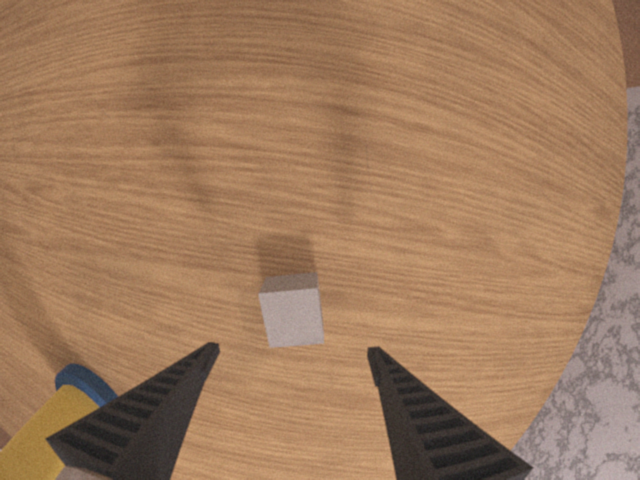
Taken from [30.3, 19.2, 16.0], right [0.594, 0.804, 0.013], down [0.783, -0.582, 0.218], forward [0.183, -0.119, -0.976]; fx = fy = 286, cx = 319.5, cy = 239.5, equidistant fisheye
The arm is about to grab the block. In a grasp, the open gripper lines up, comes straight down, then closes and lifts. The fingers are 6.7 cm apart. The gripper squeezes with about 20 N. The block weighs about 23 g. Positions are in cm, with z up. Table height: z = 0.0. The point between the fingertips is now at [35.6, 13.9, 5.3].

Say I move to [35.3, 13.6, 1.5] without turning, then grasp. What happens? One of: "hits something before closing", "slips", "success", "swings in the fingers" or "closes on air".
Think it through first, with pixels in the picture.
Open fingertips: [231, 309] and [348, 312]
Their height above the table: 1.5 cm
Way in: clear.
The fingers overlap it by 1.0 cm from their tips.
Width at the pads: 3.1 cm
Once gripped, the pads press on it about 5° from head-on.
Weight: about 23 g
Center of mass: [293, 309], 0.0 cm horizontally from the middle of where it's gripped
The pads can hold that.
Answer: success
